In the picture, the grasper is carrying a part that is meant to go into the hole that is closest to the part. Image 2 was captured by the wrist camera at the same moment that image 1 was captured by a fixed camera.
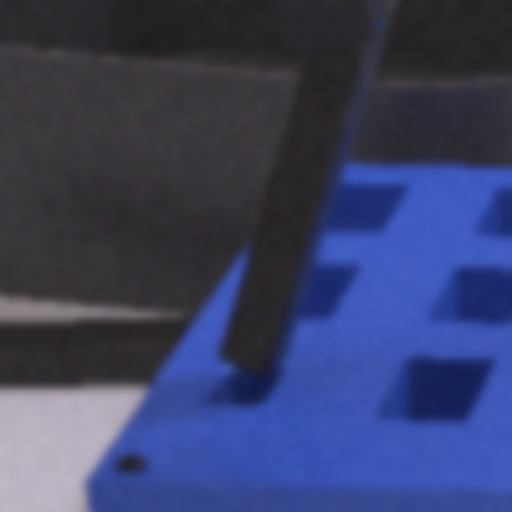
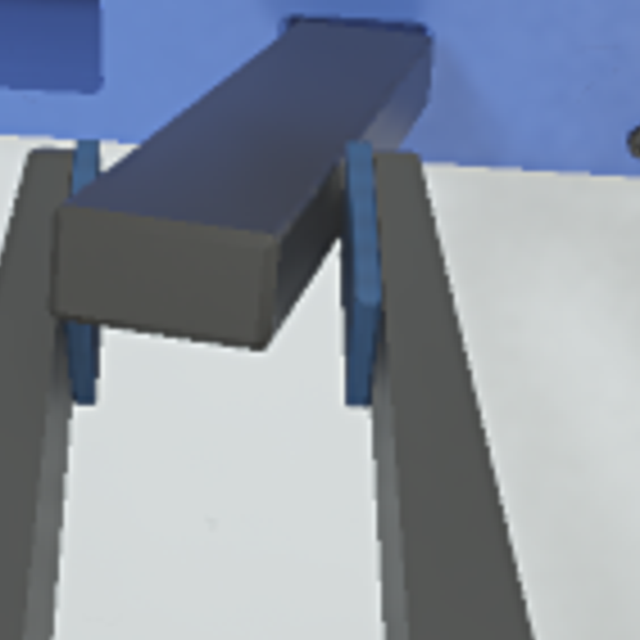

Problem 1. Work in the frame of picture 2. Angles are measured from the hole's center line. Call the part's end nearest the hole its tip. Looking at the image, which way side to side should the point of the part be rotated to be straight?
Left
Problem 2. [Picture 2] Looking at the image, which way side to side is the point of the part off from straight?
Right
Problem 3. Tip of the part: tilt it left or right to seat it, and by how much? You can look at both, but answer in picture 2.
Left by 9°
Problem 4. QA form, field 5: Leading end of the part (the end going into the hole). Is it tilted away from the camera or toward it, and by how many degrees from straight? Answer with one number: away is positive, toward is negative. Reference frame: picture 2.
20°
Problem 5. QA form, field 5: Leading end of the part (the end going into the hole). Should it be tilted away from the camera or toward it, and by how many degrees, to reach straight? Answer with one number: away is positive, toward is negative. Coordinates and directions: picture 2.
-20°
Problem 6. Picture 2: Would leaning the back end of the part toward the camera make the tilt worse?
Yes
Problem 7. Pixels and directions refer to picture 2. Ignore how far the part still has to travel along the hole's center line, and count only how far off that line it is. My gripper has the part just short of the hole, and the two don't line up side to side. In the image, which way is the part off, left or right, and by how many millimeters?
Right, 1 mm
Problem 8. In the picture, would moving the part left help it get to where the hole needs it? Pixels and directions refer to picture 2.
Yes
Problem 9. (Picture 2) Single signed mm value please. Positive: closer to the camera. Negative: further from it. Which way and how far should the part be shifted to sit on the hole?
-2
